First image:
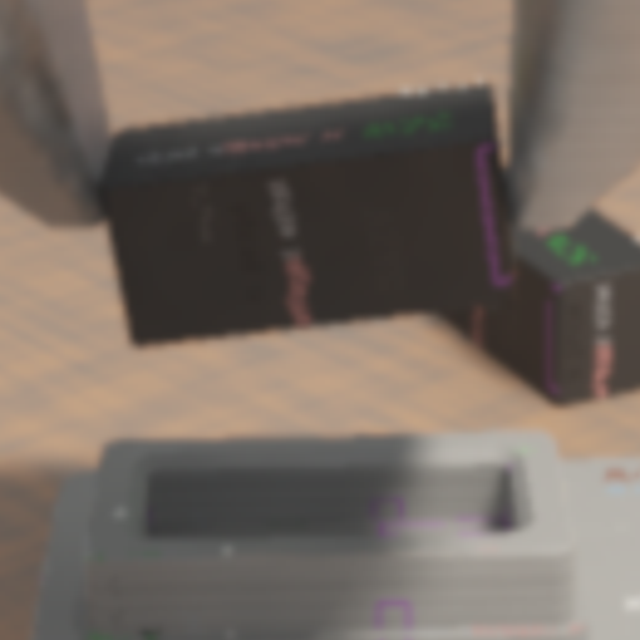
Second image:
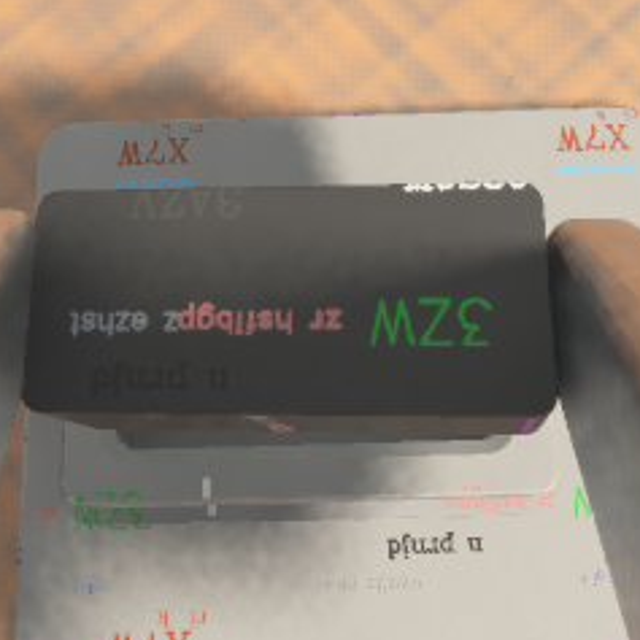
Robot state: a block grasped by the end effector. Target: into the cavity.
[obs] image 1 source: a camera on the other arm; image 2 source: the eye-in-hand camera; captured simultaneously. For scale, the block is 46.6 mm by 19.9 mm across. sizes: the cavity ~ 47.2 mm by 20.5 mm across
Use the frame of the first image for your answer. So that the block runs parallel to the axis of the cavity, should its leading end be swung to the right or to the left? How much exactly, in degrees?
7° left
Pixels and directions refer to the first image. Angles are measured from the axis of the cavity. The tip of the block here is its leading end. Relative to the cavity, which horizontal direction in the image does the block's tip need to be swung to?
Left
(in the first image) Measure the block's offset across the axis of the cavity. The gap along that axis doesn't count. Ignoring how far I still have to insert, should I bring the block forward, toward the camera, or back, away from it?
I should bring it back.
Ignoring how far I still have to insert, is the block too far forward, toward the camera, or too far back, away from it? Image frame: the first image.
It's too far forward.
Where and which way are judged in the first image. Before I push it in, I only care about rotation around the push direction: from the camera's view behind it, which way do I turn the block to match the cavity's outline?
Counterclockwise
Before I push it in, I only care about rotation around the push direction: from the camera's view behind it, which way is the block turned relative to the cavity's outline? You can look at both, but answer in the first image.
Clockwise
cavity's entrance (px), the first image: [328, 491]
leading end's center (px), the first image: [325, 293]
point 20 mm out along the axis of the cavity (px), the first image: [326, 347]
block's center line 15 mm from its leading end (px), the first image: [306, 179]
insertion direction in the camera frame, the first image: [0.01, 0.90, 0.43]
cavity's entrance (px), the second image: [304, 356]
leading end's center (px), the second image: [308, 330]
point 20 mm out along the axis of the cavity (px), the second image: [306, 329]
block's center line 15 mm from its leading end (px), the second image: [289, 306]
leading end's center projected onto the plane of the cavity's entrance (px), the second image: [304, 367]
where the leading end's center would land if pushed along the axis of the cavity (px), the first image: [328, 496]
